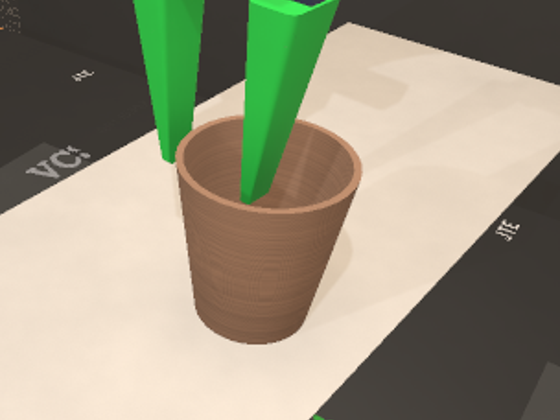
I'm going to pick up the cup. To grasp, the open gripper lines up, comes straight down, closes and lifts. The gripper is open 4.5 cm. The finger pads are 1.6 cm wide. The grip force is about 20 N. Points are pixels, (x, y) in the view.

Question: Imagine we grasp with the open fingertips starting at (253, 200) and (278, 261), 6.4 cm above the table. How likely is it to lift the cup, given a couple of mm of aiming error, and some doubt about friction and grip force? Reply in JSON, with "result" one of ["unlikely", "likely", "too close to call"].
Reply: {"result": "too close to call"}
